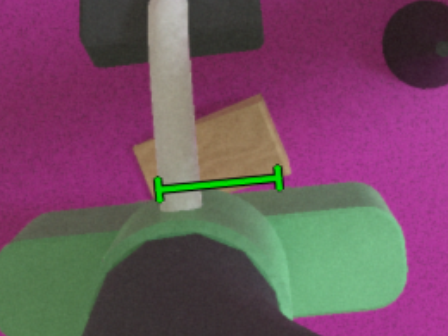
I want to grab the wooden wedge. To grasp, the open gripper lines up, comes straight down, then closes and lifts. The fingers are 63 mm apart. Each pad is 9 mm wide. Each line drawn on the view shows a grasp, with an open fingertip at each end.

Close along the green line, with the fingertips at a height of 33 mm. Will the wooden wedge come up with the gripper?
No
